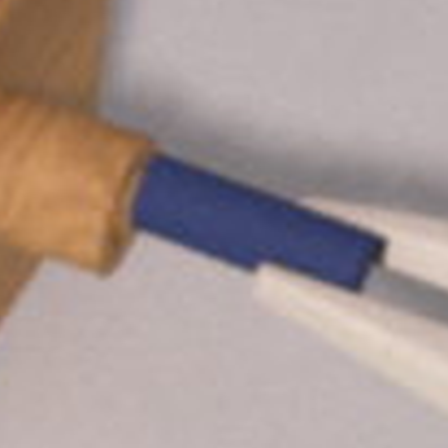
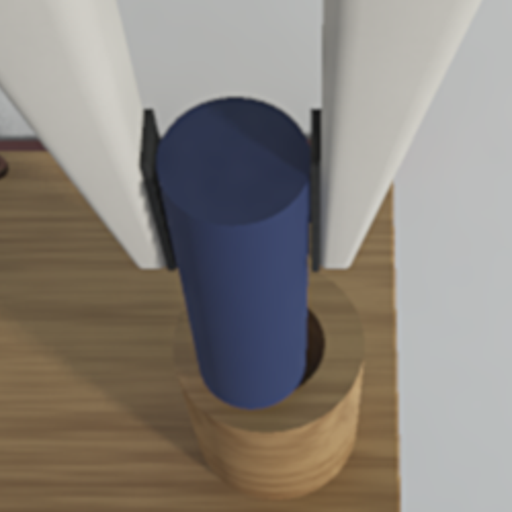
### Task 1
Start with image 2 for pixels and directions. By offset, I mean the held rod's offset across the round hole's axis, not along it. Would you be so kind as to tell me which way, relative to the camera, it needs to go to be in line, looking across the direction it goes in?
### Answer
Away from the camera
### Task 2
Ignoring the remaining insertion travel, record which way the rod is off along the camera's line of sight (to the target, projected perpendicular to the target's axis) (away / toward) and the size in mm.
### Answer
Toward, 4.0 mm
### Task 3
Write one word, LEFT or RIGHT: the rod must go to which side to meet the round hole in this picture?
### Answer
RIGHT
